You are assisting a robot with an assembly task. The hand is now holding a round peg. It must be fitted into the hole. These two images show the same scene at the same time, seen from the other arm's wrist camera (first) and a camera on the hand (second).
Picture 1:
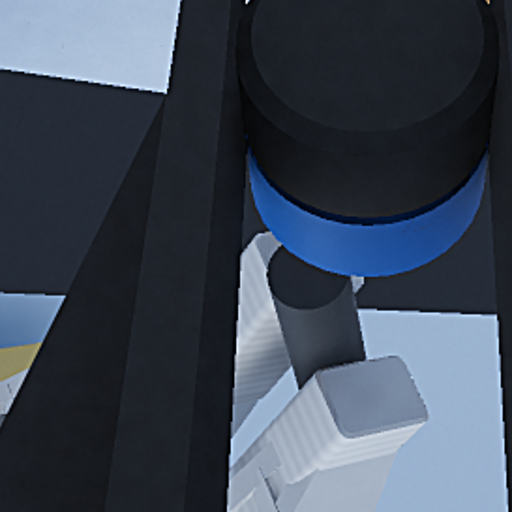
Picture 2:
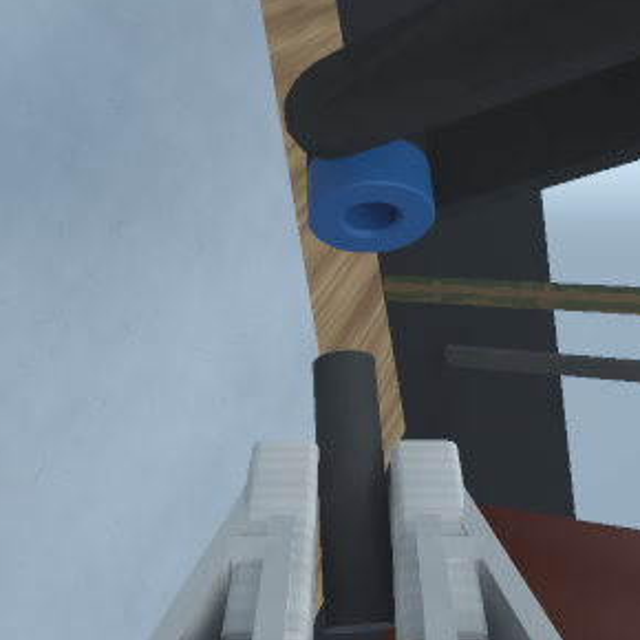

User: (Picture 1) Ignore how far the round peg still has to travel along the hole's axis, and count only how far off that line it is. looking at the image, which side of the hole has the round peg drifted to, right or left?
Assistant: left
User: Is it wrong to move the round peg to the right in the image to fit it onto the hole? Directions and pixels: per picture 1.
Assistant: No
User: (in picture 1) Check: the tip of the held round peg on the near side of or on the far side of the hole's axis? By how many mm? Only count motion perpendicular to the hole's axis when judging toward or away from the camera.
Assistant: 4.0 mm to the far side
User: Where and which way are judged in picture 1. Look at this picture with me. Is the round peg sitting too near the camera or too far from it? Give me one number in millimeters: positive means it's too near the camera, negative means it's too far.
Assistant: -4.0 mm
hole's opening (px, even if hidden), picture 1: (367, 173)
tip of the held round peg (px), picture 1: (307, 271)
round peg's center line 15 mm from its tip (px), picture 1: (320, 325)
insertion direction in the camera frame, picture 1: [0.00, -0.57, -0.82]
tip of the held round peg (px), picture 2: (343, 362)
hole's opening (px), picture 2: (371, 220)
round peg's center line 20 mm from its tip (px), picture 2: (353, 502)
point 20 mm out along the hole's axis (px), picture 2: (379, 322)
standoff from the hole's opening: 28.7 mm
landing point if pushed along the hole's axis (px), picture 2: (337, 206)
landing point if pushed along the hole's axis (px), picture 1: (298, 141)
